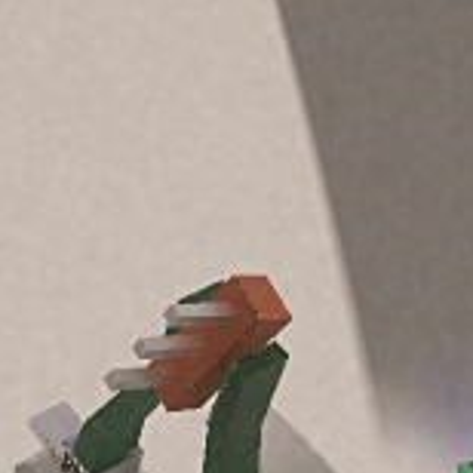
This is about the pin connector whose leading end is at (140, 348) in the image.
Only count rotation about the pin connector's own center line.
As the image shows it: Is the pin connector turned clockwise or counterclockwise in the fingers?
Clockwise
